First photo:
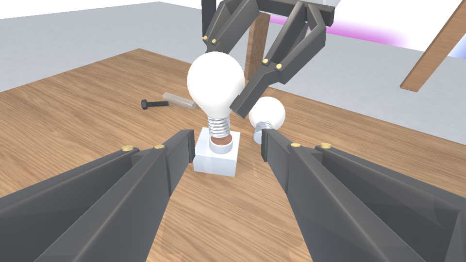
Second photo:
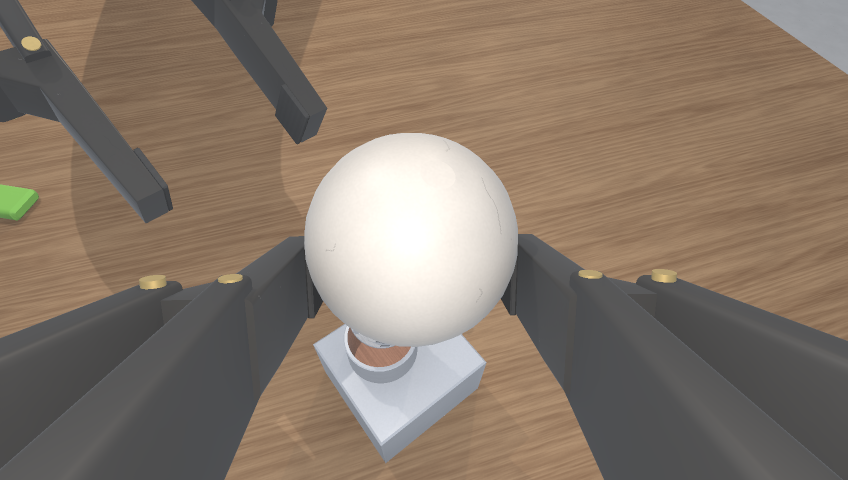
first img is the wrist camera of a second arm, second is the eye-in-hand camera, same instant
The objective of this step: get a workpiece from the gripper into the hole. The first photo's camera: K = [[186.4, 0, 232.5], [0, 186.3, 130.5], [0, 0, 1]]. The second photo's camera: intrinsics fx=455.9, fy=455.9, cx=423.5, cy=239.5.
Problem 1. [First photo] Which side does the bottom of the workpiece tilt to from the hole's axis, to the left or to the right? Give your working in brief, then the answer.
Bottom at (219, 132)
50 mm back along its center line: (217, 92)
If it were straight, that would be at (221, 96)
The difference has a component of 4.6 px to the left
At about 0.96 px/mm, that's 4.6 / 0.96 = 4.8 mm
Its back end leans asin(4.8 / 50) = 6° that way, so its bottom points to the right
=> Right
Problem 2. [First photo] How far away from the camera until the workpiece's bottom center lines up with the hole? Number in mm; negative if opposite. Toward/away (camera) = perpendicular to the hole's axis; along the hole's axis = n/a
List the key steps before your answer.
The first photo: bottom at (219, 132), hole at (221, 137)
The second photo: bottom at (380, 318), hole at (380, 335)
Let g be the gap along the axis, d the offset away from the first photo's camera, and s the offset to the right in the first photo
s ≈ -2.3 mm
In the first photo it looks 5.7 mm out along the axis: 0.73 g + 0.69 d = 5.7
In the second photo it looks 6.5 mm out along the axis: 0.42 g - 0.75 d - 0.52 s = 6.5
Solving: g = 9.5 mm, d = -1.8 mm
=> +1.8
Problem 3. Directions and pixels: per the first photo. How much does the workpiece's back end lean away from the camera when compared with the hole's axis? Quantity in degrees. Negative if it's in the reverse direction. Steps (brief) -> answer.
Bottom at (219, 132)
50 mm back along its center line: (217, 92)
If it were straight, that would be at (221, 96)
The difference has a component of 5.0 px further from the camera
At about 0.49 px/mm, that's 5.0 / 0.49 = 10.2 mm
Its back end leans asin(10.2 / 50) = 12° that way, so its bottom points nearer to the camera
=> +12
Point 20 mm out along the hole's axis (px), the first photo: (222, 125)
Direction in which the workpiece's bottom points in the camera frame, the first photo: [0.02, 0.87, 0.50]
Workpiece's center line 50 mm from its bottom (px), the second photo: (404, 256)
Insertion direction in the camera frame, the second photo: [-0.02, 0.59, 0.81]
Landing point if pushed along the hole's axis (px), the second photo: (381, 328)
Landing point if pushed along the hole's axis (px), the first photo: (219, 138)
